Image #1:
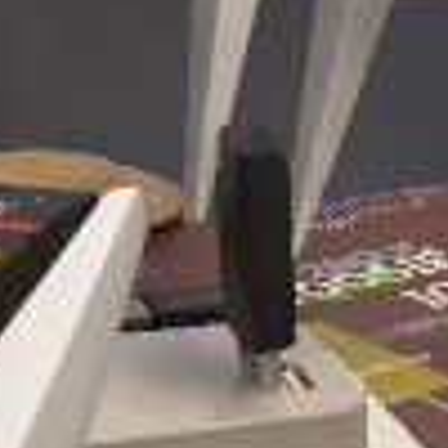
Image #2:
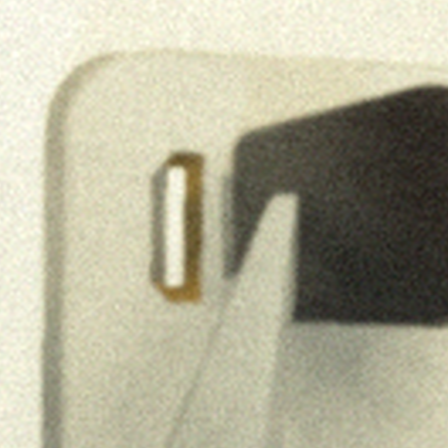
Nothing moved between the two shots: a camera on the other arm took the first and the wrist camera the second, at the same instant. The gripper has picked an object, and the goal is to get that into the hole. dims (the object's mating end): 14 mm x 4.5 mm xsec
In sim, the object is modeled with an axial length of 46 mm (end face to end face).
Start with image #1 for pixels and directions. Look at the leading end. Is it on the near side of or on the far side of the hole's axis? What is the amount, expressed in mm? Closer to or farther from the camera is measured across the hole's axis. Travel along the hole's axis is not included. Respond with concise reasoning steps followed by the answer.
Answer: Image #1: leading end at (261, 375), hole at (294, 377)
Image #2: leading end at (242, 229), hole at (177, 228)
Let g be the gap along the axis, d the offset away from image #1's camera, and s the offset to the right in image #1
s ≈ -5.8 mm
In image #1 it looks 0.4 mm out along the axis: 0.93 g + 0.37 d = 0.4
In image #2 it looks -1.9 mm across the axis (down is positive): 1.0 d + 0.02 s = -1.9
Solving: g = 1.1 mm, d = -1.8 mm
Final answer: near side, 1.8 mm
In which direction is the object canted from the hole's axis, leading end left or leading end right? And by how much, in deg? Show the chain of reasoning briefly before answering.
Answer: Leading end at (261, 375)
30 mm back along its center line: (254, 223)
If it were straight, that would be at (262, 214)
The difference has a component of 7.8 px left
At about 5.89 px/mm, that's 7.8 / 5.89 = 1.3 mm
Its tail end leans asin(1.3 / 30) = 2° that way, so its leading end points right
Final answer: right, 2°
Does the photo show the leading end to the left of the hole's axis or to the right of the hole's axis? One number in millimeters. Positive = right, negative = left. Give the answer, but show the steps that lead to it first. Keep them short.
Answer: Leading end at (261, 375), hole at (294, 377)
Gap along the axis ≈ 1.1 mm
Pushed straight in, it lands at (261, 381)
Its miss has a component of 32.6 px left
Scale that way ≈ 5.6 px/mm
Offset = 32.6 / 5.6 = 5.8 mm
Final answer: -5.8
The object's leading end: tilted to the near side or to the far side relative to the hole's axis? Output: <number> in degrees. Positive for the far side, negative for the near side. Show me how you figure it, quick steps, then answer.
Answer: If it were straight, the object would be seen about 68° from end-on
It's seen about 60° from end-on
Its tail end leans 68 - 60 = 8° to the near side, so its leading end points to the far side
Final answer: 8
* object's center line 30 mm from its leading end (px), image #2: (392, 212)
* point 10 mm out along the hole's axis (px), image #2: (207, 238)
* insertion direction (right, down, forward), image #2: [-0.41, -0.12, 0.90]
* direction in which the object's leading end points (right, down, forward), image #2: [-0.49, 0.02, 0.87]
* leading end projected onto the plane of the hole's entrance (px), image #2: (238, 228)
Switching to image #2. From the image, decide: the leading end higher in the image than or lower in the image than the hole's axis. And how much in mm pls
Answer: higher, 1.8 mm
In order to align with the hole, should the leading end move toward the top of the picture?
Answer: no
